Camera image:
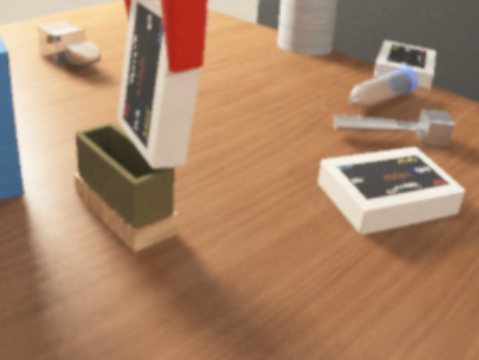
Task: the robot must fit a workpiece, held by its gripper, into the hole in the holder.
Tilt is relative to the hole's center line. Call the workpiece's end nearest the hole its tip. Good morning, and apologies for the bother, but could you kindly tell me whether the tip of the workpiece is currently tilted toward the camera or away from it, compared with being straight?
Toward
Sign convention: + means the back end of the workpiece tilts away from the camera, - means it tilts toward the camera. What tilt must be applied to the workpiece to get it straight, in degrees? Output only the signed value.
-4
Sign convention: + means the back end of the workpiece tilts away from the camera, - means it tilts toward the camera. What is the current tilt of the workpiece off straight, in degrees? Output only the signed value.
+4
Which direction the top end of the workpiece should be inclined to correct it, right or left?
It should be inclined to the left.
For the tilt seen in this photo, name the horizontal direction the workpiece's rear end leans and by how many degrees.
Right, 7°
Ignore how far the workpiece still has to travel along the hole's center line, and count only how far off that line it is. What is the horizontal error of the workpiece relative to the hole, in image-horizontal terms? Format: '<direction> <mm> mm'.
right 12 mm
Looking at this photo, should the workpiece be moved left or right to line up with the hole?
It should be moved left.
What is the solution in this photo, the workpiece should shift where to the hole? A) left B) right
A
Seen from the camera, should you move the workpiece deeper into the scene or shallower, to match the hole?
Deeper
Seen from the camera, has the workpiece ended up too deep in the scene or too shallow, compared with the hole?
Too shallow
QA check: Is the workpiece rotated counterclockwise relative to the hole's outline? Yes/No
No
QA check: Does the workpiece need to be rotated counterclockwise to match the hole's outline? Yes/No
Yes
